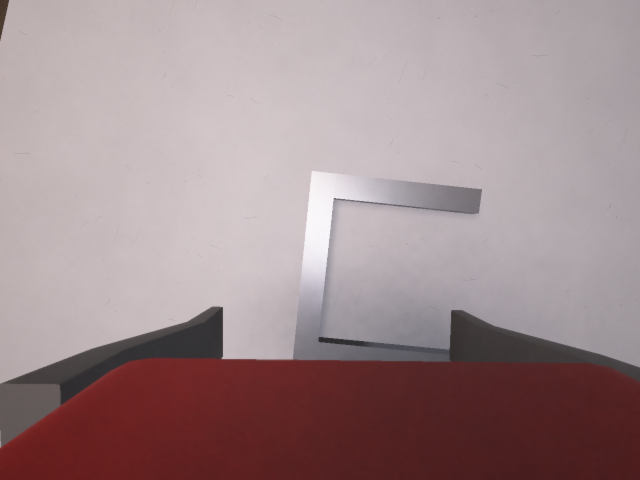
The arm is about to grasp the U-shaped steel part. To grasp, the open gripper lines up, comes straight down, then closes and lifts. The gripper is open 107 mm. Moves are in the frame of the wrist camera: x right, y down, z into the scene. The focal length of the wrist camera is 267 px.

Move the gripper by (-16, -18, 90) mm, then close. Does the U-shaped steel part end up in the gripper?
No

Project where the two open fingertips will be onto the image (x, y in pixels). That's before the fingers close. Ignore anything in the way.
(243, 270) and (375, 272)

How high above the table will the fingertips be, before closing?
16 mm

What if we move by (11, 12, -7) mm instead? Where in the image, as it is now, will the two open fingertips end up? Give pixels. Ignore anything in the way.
(241, 363) and (481, 366)

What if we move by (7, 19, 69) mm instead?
(267, 325) and (414, 327)

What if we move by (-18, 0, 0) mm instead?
(183, 331) and (411, 334)
